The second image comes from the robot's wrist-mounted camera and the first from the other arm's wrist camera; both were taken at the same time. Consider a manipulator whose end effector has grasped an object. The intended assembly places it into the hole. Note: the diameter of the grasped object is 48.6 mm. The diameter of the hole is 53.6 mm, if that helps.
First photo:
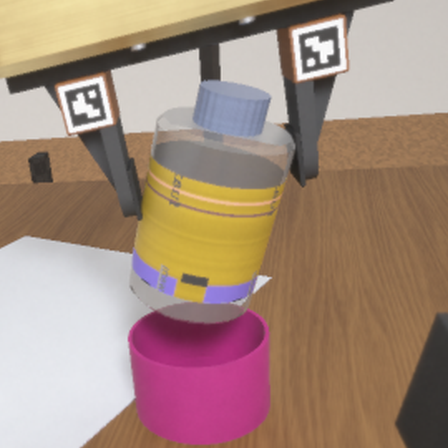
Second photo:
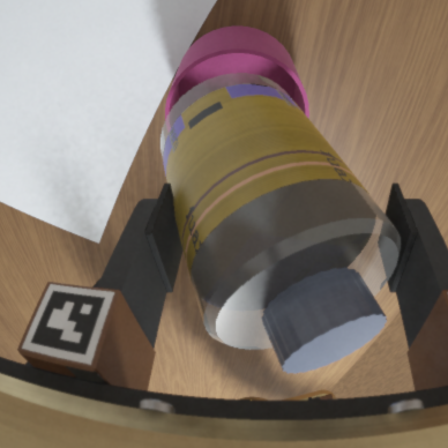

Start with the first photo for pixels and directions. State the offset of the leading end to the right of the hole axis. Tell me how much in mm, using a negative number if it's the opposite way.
-2.6
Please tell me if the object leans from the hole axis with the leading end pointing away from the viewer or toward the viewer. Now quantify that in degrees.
Away, 4°
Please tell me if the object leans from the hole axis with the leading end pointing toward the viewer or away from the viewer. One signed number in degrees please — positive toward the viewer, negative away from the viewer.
-4
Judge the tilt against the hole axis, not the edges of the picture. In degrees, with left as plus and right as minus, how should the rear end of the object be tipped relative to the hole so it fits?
+15°
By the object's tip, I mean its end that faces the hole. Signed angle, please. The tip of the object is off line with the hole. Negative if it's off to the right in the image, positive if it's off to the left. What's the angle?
15°
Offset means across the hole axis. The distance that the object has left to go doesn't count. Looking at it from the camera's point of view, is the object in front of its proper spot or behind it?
behind
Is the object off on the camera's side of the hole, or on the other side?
the other side
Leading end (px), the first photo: (188, 293)
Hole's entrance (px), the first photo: (197, 332)
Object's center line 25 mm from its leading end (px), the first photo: (201, 236)
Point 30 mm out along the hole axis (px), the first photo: (192, 264)
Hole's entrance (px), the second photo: (237, 118)
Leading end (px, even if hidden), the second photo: (229, 135)
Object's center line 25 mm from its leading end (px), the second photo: (252, 181)
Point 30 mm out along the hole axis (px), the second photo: (238, 163)
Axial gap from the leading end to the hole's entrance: 16.6 mm
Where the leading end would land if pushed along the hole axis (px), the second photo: (230, 112)
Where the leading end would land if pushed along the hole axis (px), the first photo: (190, 329)
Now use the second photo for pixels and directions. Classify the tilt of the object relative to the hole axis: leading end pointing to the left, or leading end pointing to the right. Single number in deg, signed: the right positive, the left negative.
-15
